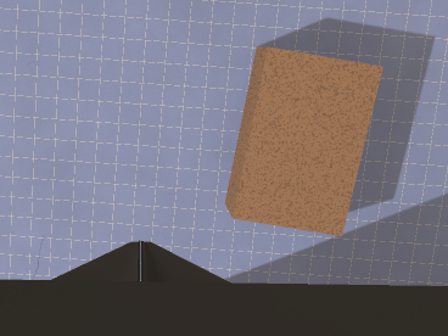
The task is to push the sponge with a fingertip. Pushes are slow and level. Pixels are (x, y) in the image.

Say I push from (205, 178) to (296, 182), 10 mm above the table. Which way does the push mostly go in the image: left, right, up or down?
right

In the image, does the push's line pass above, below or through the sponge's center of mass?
Below it

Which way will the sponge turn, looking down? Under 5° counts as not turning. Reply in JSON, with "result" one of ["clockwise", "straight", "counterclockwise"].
{"result": "counterclockwise"}
